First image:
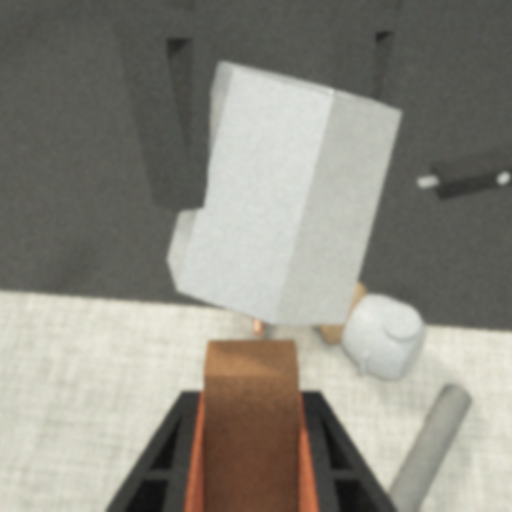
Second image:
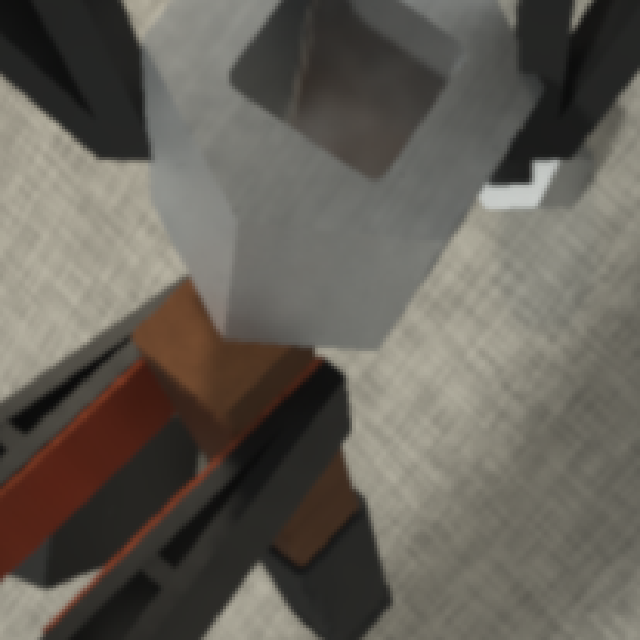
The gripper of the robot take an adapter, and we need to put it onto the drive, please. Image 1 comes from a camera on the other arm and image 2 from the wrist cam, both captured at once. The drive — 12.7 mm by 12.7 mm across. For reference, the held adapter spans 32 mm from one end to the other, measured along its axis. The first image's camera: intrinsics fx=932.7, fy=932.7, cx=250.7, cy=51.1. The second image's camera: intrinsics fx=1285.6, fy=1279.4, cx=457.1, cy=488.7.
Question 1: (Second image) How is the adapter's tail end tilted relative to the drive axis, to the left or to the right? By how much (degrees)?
right, 9 degrees
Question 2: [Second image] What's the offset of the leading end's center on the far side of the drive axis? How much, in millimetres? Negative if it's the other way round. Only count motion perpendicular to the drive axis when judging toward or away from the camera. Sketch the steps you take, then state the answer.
The second image: leading end at (306,219), drive at (220,330)
The first image: leading end at (253,291), drive at (251,356)
Let g be the gap along the axis, d the offset away from the second image's camera, and s the offset to the right in the second image
s ≈ 11.3 mm
In the second image it looks 6.6 mm out along the axis: 0.44 g + 0.89 d - 0.09 s = 6.6
In the first image it looks 9.2 mm out along the axis: 0.93 g + 0.18 d + 0.31 s = 9.2
Solving: g = 4.9 mm, d = 6.1 mm
So: 6.1
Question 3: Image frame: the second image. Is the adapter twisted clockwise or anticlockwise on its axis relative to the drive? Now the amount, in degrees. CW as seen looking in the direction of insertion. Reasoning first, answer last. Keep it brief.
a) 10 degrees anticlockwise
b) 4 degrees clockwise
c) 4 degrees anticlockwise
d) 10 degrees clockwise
Across its leading end, its midline runs from (194,144) to (416,292)
Matched to the drive, that would run from (209,128) to (403,309)
So it's rolled about 10° anticlockwise
So: a
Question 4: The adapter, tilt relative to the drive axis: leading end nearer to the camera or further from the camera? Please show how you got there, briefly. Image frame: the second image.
Leading end at (306,219)
30 mm back along its center line: (346,77)
If it were straight, that would be at (260,20)
The difference has a component of 70.3 px nearer to the camera
At about 11.67 px/mm, that's 70.3 / 11.67 = 6.0 mm
Its tail end leans asin(6.0 / 30) = 12° that way, so its leading end points further from the camera
So: further
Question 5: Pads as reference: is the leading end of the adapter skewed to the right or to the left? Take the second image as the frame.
left
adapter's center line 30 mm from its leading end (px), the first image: (303,98)
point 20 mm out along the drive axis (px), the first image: (251,211)
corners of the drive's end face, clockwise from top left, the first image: (206,339), (295,339), (300,375), (202,375)
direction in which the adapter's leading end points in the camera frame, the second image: [-0.21, 0.15, 0.97]
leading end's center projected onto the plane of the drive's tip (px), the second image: (312,243)
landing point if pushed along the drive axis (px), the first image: (253,323)
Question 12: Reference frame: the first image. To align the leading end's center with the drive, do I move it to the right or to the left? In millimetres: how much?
left, 0.3 mm
